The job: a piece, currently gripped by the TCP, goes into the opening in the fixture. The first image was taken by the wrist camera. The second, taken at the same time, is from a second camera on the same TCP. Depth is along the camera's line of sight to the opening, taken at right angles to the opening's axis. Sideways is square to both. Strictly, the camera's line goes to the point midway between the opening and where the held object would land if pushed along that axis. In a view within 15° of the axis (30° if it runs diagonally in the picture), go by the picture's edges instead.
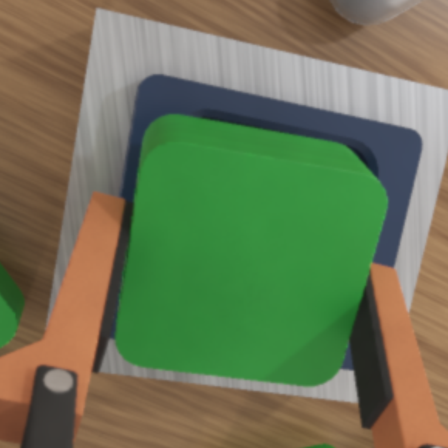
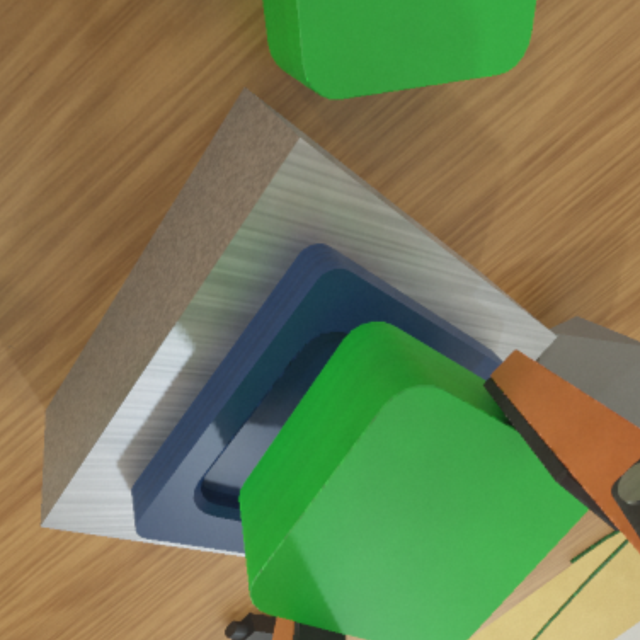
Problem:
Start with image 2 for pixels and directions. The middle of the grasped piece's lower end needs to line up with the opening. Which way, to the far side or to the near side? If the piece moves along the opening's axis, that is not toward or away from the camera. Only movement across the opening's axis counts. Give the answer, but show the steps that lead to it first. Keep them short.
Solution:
Image 2: leading end at (390, 458), opening at (343, 451)
Image 1: leading end at (237, 231), opening at (263, 231)
Let g be the gap along the axis, d the offset away from image 2's camera, and s the offset to the right in image 2
s ≈ 8.7 mm
In image 2 it looks 6.4 mm out along the axis: 0.77 g + 0.64 d - 0.03 s = 6.4
In image 1 it looks 3.8 mm across the axis (down is positive): -1.0 d - 0.08 s = 3.8
Solving: g = 12.4 mm, d = -4.5 mm
So: Far side
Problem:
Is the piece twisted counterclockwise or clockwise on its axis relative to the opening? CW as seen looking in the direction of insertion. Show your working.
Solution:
Across its leading end, its midline runs from (325, 541) to (461, 366)
Matched to the opening, that would run from (322, 540) to (464, 367)
So it's rolled about 2° counterclockwise
So: Counterclockwise
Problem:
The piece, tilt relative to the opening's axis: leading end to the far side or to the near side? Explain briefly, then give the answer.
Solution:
Leading end at (390, 458)
20 mm back along its center line: (421, 519)
If it were straight, that would be at (432, 528)
The difference has a component of 11.3 px to the near side
At about 2.61 px/mm, that's 11.3 / 2.61 = 4.3 mm
Its back end leans asin(4.3 / 20) = 12° that way, so its leading end points to the far side
So: Far side
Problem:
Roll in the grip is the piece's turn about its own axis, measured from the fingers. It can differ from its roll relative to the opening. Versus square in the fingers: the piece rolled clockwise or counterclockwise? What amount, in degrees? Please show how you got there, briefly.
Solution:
Across its leading end, its midline runs from (325, 541) to (461, 366)
Square in the fingers, that would run from (316, 537) to (470, 371)
So it's rolled about 6° counterclockwise
So: 6 degrees counterclockwise
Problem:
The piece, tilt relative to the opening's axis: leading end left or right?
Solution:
Right
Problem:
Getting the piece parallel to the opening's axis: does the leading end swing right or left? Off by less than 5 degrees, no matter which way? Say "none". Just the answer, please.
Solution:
none
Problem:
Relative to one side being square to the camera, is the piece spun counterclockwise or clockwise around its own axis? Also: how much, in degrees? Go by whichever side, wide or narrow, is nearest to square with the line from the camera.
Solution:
31 degrees counterclockwise
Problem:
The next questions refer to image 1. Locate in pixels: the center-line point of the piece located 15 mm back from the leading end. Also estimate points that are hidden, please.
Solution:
(243, 254)
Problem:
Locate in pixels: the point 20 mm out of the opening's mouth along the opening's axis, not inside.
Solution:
(281, 244)
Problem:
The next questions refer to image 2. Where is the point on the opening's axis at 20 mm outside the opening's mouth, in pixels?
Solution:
(375, 513)
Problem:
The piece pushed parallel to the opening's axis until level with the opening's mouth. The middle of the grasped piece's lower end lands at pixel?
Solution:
(368, 423)
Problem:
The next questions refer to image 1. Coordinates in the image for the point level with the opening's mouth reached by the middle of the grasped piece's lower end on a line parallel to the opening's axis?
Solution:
(228, 224)
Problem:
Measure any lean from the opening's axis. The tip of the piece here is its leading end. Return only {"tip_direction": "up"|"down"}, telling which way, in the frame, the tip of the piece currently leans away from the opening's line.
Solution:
{"tip_direction": "up"}
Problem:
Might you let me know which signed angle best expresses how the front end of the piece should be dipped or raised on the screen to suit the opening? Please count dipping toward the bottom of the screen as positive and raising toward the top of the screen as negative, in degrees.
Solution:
+12°
